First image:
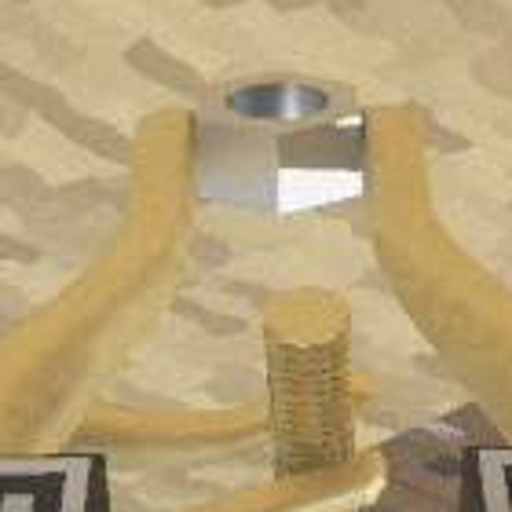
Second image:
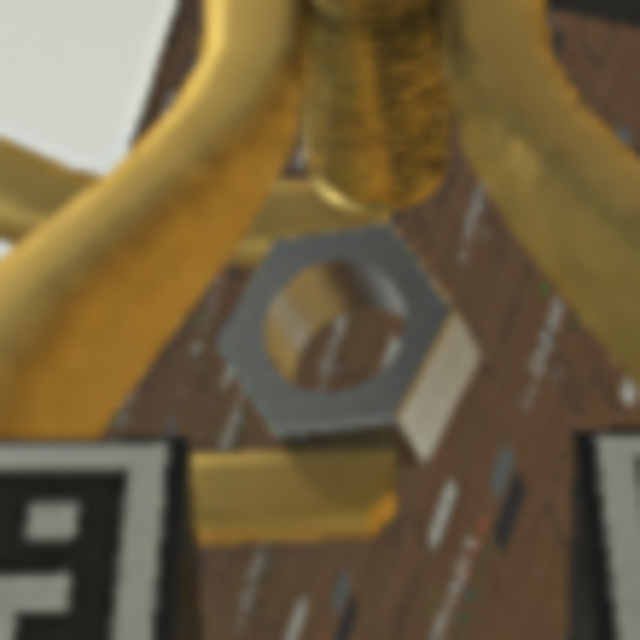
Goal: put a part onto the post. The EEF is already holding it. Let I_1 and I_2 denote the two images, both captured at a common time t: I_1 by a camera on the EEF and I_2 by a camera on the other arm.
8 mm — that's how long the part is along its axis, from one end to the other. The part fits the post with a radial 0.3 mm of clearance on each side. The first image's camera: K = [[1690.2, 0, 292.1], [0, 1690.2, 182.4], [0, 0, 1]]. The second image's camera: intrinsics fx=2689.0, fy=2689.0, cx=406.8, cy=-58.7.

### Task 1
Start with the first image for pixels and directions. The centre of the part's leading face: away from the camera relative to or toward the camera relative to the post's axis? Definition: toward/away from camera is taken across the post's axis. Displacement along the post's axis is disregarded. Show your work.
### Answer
The first image: leading end at [278, 179], post at [306, 312]
The second image: leading end at [333, 325], post at [377, 154]
Let g be the gap along the axis, d the offset away from the first image's camera, and s the offset to the right in the first image
s ≈ -2.0 mm
In the first image it looks 13.5 mm out along the axis: 0.76 g + 0.65 d = 13.5
In the second image it looks -3.4 mm across the axis (right is positive): 1.0 d + 0.01 s = -3.4
Solving: g = 20.7 mm, d = -3.4 mm
So: toward
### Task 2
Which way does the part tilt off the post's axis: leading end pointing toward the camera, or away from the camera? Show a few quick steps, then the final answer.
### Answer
If it were straight, the part would be seen about 54° from end-on
It's seen about 67° from end-on
Its back end leans 67 - 54 = 13° away from the camera, so its leading end points toward the camera
So: toward
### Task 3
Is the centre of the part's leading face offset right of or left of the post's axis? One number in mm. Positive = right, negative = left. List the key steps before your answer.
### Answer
Leading end at [278, 179], post at [306, 312]
Gap along the axis ≈ 20.7 mm
Pushed straight on, it lands at [289, 333]
Its miss has a component of 18.5 px left
Scale that way ≈ 9.15 px/mm
Offset = 18.5 / 9.15 = 2.0 mm
So: -2.0
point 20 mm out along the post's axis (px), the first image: [297, 164]
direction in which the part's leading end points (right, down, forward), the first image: [0.01, 0.92, 0.39]
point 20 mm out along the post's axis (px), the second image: [379, 296]
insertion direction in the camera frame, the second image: [0.00, -0.59, -0.81]
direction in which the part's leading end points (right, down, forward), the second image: [-0.23, -0.53, -0.81]
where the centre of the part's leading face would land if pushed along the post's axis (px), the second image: [327, 180]
